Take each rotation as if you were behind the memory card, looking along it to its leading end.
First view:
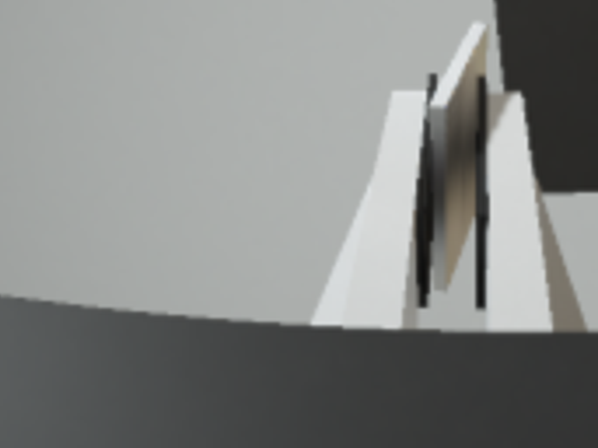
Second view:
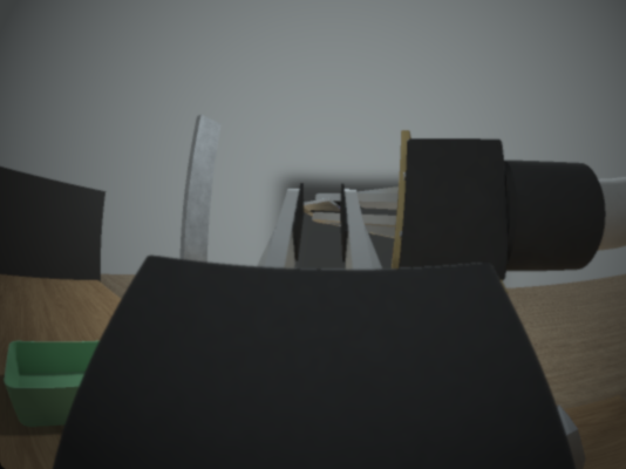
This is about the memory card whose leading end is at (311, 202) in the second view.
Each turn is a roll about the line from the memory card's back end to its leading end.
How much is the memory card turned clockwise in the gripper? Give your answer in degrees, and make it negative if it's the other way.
13
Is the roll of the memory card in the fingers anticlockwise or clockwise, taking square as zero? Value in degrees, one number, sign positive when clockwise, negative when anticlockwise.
13
